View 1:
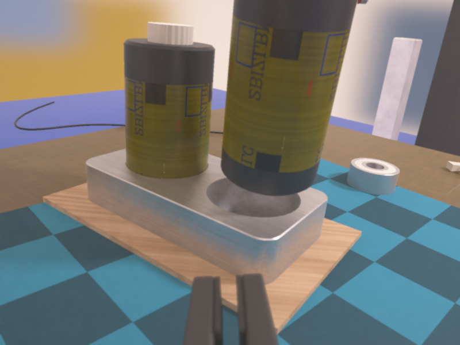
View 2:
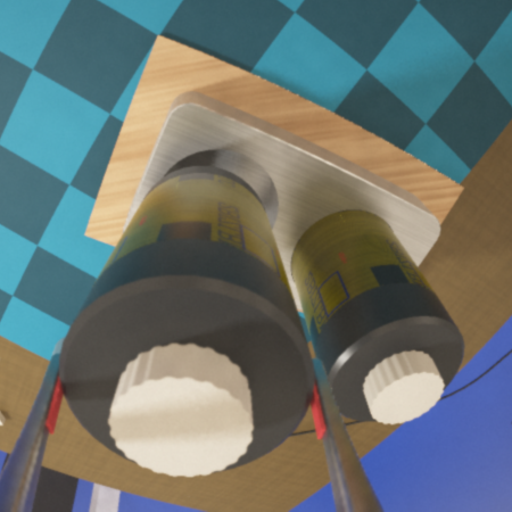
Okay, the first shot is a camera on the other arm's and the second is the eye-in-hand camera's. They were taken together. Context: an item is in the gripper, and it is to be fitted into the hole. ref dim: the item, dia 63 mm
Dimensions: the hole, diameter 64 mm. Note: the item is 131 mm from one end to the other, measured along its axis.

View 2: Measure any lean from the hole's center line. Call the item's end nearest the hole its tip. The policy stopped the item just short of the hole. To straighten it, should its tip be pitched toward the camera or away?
Its tip should be pitched toward the camera.
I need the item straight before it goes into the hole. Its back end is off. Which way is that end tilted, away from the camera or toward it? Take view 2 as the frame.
Toward the camera.
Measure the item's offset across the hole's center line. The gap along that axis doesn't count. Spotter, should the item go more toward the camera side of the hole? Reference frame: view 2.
Yes
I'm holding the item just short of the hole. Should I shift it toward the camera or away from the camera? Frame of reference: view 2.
I should shift it toward the camera.
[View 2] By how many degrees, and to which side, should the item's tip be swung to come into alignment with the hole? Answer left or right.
1.8 degrees, left
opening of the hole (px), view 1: (253, 194)
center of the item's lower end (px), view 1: (267, 170)
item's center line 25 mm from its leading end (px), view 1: (273, 136)
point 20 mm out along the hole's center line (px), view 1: (256, 167)
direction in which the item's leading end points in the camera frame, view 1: [-0.08, 0.85, 0.52]
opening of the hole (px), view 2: (216, 208)
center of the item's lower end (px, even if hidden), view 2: (202, 229)
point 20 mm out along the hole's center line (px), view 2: (217, 227)
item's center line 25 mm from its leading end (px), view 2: (200, 249)
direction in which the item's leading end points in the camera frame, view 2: [0.06, -0.36, 0.93]
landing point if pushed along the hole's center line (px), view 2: (202, 212)
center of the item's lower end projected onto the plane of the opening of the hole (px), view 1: (264, 194)
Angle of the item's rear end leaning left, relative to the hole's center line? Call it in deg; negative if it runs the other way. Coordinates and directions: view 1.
-1.2
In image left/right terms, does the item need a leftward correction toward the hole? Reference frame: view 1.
Yes
